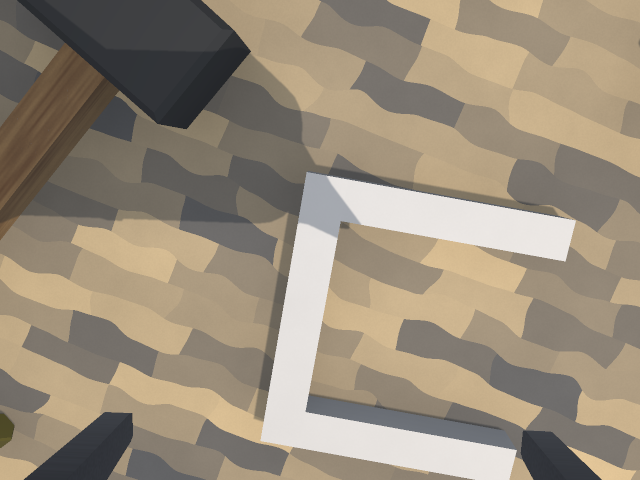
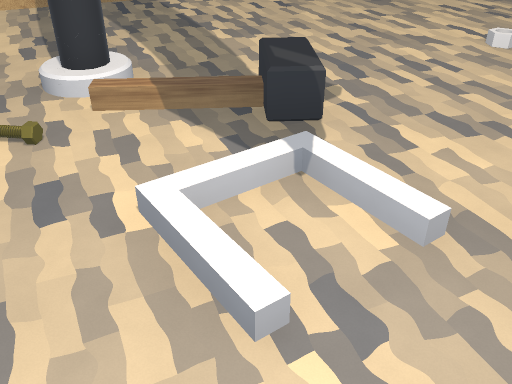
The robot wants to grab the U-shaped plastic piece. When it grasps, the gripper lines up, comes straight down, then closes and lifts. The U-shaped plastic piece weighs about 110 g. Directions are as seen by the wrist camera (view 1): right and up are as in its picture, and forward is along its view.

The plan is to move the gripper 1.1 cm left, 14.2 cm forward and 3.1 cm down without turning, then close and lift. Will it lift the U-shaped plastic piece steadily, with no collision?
Yes
